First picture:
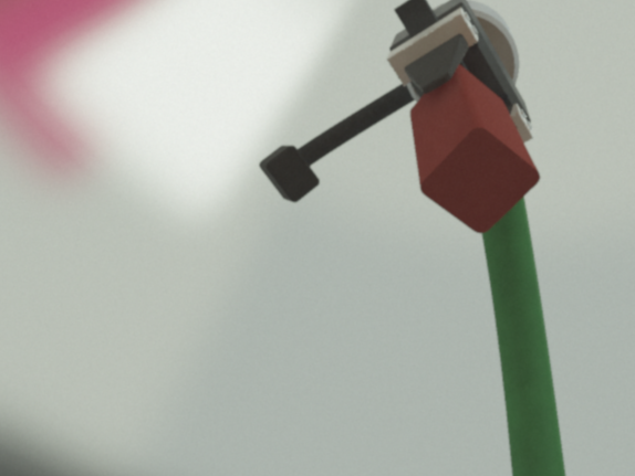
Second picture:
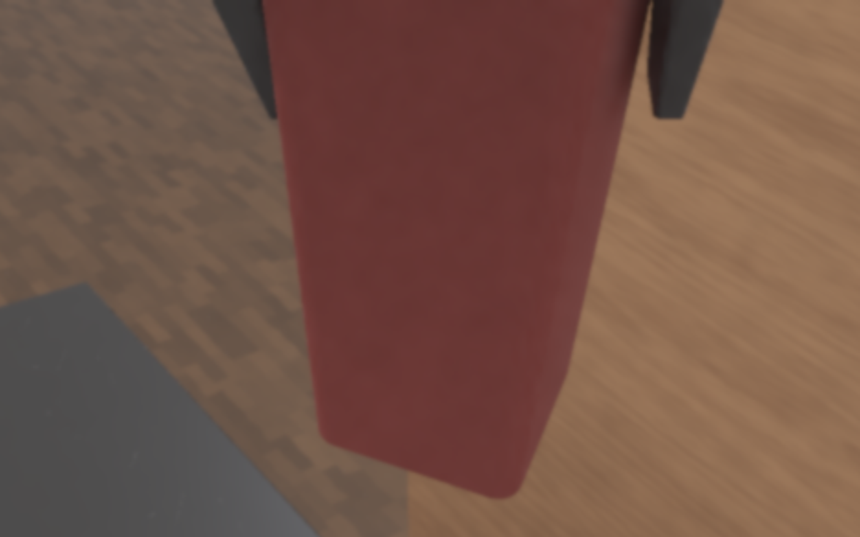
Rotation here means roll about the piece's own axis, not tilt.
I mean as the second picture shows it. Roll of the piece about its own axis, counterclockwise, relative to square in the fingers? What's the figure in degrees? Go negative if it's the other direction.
-18
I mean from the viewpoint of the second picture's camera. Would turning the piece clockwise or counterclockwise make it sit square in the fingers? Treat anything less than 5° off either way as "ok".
counterclockwise
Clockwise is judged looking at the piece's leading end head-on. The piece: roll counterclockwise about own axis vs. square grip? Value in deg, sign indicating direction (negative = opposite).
18
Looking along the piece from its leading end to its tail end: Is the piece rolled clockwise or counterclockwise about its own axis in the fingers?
counterclockwise
